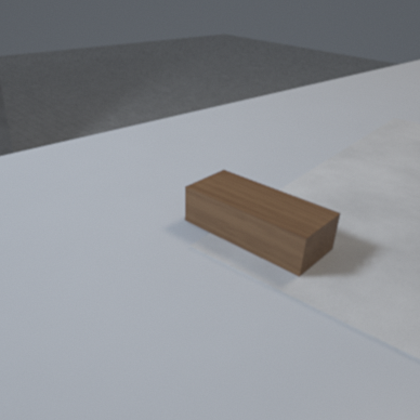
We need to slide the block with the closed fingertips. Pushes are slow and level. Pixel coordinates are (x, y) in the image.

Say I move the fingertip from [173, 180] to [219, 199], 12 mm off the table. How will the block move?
It slides along with almost no turn.
